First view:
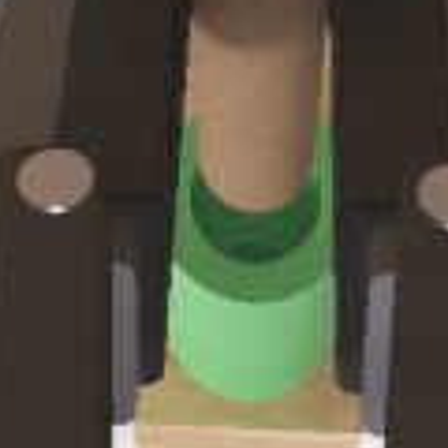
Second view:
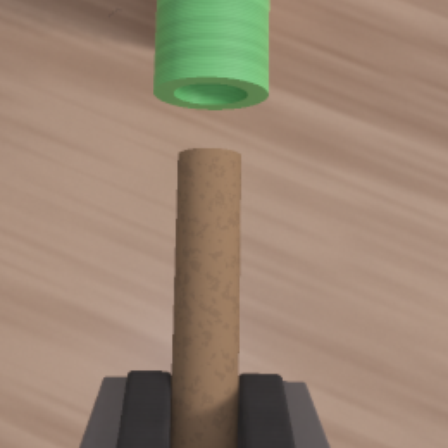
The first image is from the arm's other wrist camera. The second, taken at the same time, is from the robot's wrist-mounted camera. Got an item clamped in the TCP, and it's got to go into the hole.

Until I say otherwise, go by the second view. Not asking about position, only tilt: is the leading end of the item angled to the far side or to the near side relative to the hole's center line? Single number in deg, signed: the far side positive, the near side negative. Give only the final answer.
0

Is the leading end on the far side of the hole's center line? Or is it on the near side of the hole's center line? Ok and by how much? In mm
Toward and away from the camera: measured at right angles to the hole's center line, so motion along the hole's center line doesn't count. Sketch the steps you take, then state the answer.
The second view: leading end at (209, 155), hole at (210, 94)
The first view: leading end at (256, 152), hole at (255, 195)
Let g be the gap along the axis, d the offset away from the second view's camera, and s the offset to the right in the second view
s ≈ 0.1 mm
In the second view it looks 10.6 mm out along the axis: 0.96 g + 0.29 d = 10.6
In the first view it looks 3.9 mm out along the axis: 0.28 g + 0.96 d - 0.03 s = 3.9
Solving: g = 10.8 mm, d = 0.9 mm
Final answer: 0.9 mm to the far side
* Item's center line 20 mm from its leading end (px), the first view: (258, 80)
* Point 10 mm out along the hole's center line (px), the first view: (256, 164)
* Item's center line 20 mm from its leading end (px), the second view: (207, 271)
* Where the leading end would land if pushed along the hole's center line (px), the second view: (211, 95)
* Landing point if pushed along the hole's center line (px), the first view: (254, 186)
